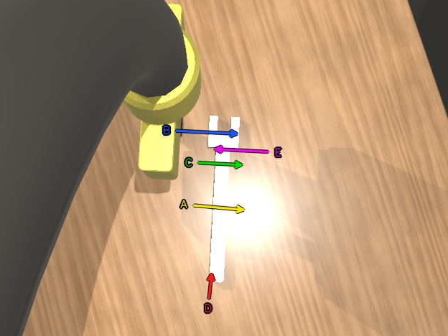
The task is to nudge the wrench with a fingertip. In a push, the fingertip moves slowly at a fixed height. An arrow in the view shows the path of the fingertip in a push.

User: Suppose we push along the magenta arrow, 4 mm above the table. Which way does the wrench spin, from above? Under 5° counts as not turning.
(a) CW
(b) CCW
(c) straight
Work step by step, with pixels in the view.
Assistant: The push goes from [267, 151] to [215, 149].
In the view, it goes mostly left.
The center of mass is at [220, 190].
The push's line passes above the center of mass.
Pushing left, above the center of mass, turns it counterclockwise.
Answer: b
